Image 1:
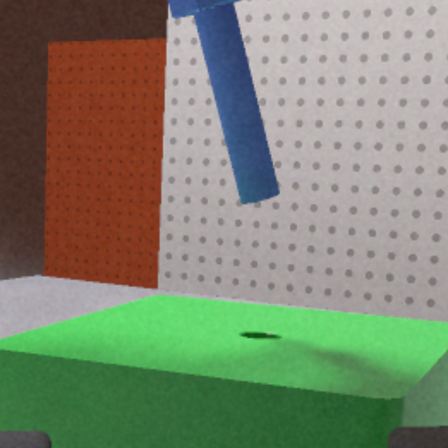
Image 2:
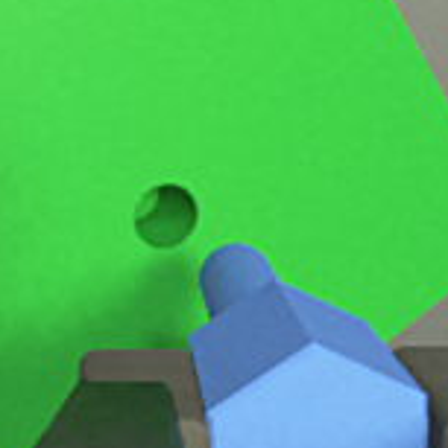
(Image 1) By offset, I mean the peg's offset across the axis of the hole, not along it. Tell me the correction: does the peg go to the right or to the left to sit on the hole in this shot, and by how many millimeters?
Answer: To the right, 2 millimeters

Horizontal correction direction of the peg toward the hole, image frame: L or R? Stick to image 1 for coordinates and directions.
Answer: R

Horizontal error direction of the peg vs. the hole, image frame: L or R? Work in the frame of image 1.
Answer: L

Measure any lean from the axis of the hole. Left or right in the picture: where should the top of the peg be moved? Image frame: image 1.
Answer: Right

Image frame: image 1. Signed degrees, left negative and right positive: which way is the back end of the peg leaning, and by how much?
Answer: -17°

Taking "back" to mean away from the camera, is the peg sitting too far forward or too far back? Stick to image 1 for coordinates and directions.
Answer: too far forward

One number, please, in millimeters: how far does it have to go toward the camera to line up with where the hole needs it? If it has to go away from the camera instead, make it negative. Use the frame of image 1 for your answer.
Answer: -1 mm

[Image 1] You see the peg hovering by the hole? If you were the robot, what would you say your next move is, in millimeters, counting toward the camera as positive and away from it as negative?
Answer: -1 mm

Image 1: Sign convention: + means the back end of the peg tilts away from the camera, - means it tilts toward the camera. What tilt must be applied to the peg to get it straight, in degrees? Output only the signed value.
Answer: +7

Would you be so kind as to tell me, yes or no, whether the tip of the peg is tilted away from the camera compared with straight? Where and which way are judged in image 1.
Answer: Yes

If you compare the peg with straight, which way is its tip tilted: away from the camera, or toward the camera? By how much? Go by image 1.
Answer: Away from the camera, 7 degrees
